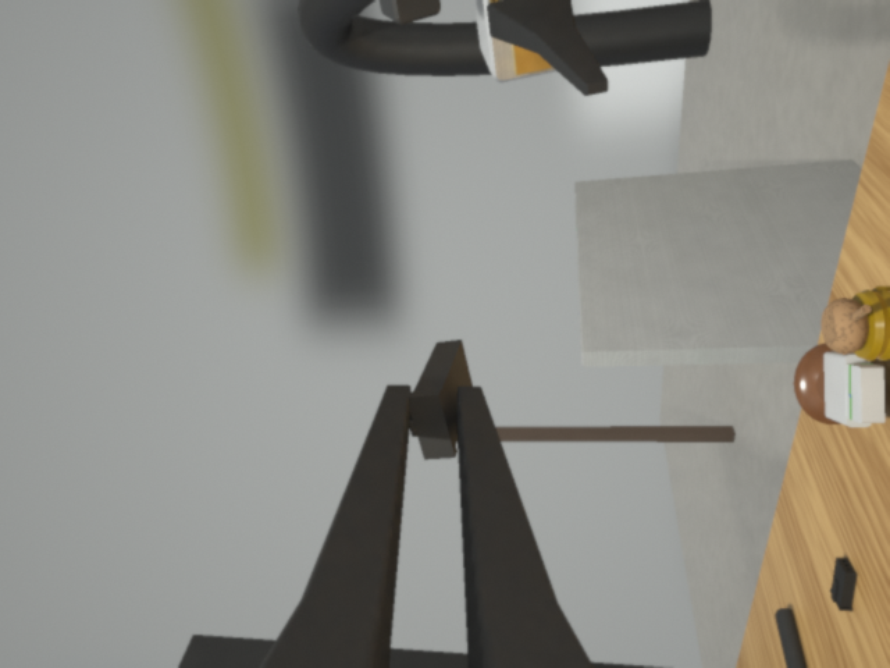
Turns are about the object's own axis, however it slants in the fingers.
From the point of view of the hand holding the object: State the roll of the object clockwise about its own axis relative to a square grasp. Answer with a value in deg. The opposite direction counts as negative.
-15
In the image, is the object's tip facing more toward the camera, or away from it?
Away
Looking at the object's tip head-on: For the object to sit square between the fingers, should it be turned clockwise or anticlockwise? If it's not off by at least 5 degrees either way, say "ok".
Anticlockwise
